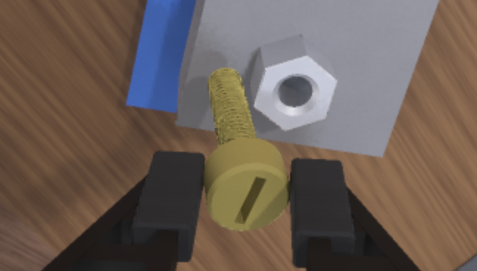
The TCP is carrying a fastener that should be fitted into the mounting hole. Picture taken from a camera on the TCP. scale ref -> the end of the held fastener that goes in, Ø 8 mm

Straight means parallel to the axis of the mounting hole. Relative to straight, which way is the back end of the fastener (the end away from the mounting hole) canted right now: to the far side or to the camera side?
Far side
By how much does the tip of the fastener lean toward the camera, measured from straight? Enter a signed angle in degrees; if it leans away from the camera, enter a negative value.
4°
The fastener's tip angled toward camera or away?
toward
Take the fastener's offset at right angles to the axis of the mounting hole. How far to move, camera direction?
8.0 mm away from the camera.
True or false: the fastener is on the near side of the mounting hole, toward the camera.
True
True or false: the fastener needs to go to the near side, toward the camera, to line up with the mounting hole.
False
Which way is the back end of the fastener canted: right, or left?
It's canted right.
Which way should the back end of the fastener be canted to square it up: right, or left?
It should be canted left.
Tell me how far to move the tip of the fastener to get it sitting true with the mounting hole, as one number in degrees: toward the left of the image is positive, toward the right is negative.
-4°
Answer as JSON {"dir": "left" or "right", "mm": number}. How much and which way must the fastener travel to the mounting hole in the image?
{"dir": "right", "mm": 16.0}
